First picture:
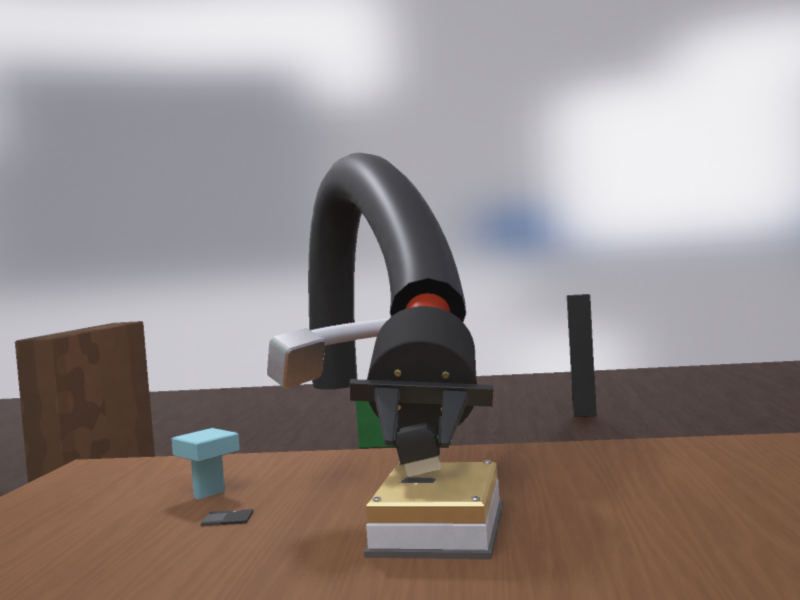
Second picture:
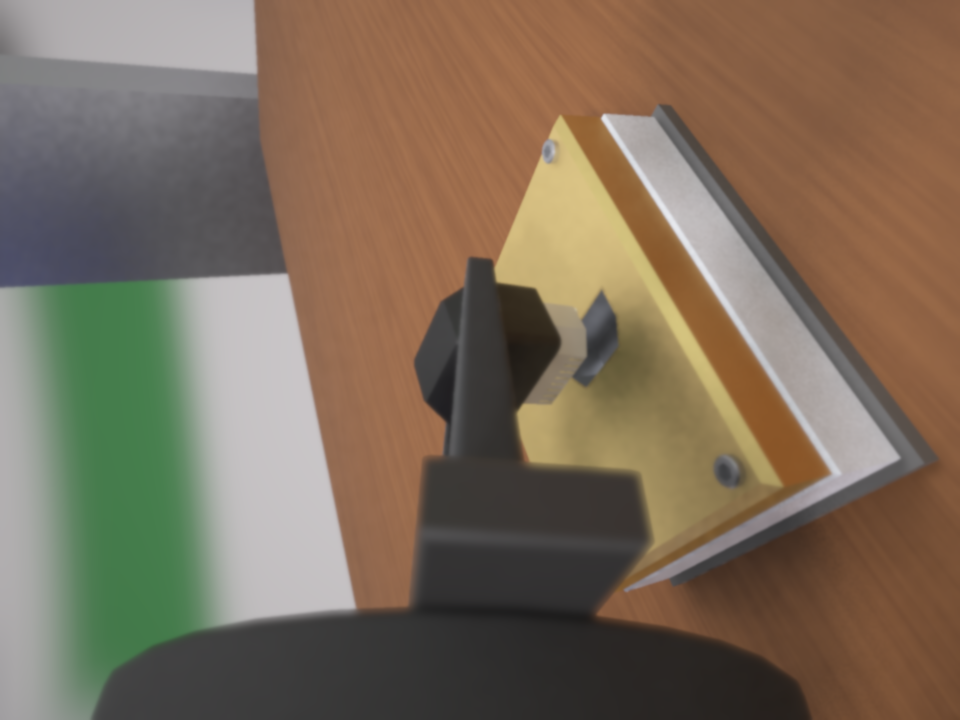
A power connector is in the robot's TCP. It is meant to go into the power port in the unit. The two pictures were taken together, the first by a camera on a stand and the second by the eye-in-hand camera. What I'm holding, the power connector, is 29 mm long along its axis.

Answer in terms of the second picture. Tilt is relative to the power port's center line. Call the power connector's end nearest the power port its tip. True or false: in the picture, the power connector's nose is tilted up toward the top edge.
False

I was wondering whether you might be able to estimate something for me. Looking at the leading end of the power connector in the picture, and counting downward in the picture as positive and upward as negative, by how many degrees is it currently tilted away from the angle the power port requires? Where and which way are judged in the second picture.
+10°

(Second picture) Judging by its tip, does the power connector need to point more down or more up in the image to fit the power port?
up

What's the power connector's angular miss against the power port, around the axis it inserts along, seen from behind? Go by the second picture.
8 degrees counterclockwise

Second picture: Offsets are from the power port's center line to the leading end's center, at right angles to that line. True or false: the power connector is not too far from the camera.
False

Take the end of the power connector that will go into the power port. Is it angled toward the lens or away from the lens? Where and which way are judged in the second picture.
Away from the lens

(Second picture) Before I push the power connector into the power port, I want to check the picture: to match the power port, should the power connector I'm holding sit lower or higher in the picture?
higher

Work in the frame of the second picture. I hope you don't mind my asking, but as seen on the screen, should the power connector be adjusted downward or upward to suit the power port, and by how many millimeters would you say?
Upward, 3 mm

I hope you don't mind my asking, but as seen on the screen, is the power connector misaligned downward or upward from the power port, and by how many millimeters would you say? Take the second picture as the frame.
Downward, 3 mm
